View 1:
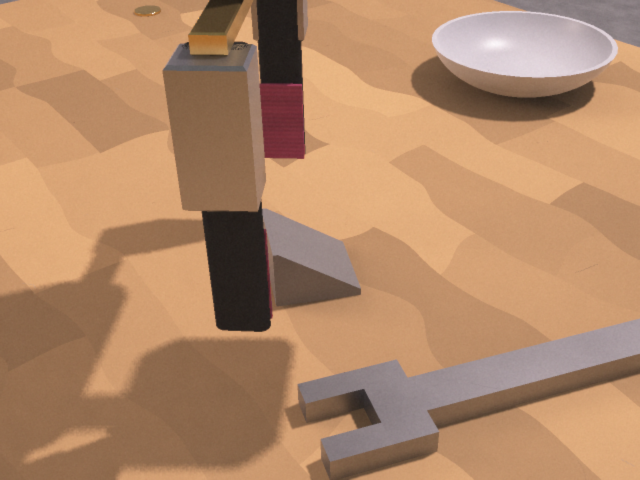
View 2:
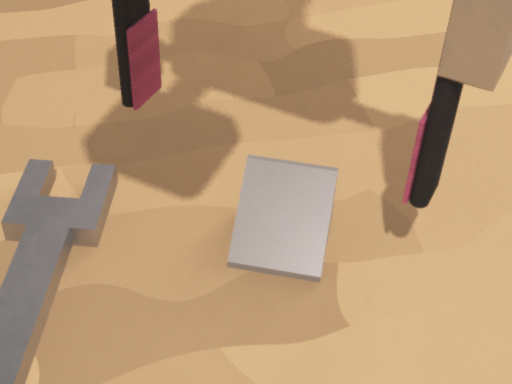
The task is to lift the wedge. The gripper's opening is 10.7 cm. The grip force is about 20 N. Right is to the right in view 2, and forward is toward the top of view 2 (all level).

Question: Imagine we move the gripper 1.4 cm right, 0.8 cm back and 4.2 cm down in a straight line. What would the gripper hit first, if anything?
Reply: The table
